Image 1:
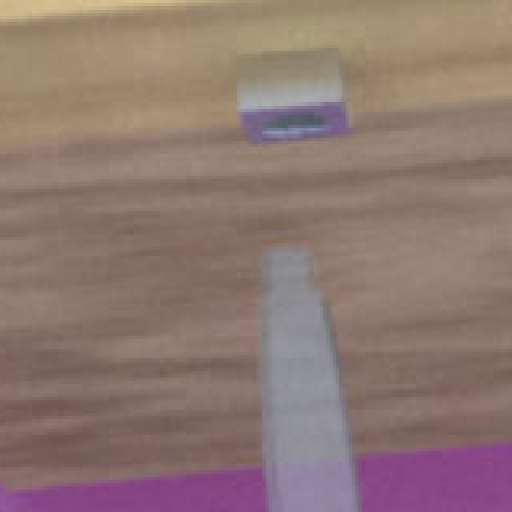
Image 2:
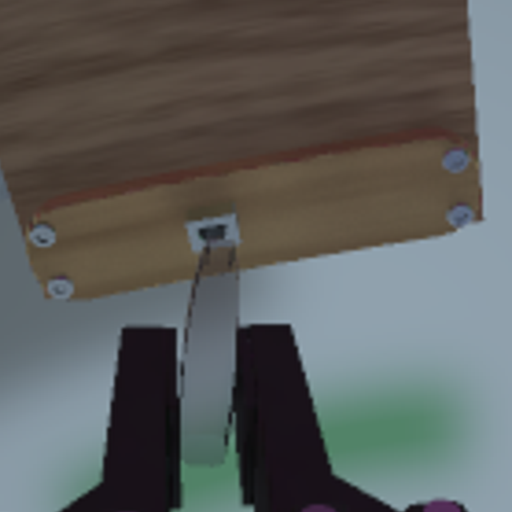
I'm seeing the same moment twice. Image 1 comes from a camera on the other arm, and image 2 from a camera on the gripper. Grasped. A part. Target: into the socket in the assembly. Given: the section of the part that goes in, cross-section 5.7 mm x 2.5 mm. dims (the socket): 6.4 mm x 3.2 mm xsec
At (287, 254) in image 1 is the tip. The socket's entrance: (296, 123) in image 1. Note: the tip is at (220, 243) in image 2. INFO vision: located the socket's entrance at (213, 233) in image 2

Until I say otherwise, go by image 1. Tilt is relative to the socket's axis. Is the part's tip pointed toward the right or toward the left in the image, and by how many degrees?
Toward the left, 2.6°
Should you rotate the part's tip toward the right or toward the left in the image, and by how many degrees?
Toward the right, 2.6°
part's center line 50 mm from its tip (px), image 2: (207, 392)
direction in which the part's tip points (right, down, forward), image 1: [-0.13, -0.96, 0.25]
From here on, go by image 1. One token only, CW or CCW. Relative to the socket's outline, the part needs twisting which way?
CCW
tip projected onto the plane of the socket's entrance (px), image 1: (281, 144)
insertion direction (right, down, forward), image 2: [-0.11, -0.63, 0.77]
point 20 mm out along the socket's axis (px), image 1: (307, 306)
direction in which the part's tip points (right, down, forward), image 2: [-0.06, -0.59, 0.81]
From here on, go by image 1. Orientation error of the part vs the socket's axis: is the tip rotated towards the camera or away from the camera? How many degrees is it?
towards, 2.8°
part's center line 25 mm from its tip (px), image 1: (313, 491)
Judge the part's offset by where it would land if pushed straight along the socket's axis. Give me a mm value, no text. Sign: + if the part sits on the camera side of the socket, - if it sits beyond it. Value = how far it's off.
-4
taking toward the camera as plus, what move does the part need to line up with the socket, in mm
+4 mm
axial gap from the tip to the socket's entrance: 12 mm
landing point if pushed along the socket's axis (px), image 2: (220, 214)
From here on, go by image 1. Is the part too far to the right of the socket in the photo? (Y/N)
N
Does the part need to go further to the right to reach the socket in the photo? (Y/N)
Y
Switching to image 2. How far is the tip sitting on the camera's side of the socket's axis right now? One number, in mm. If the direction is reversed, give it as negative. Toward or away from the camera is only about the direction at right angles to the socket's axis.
4
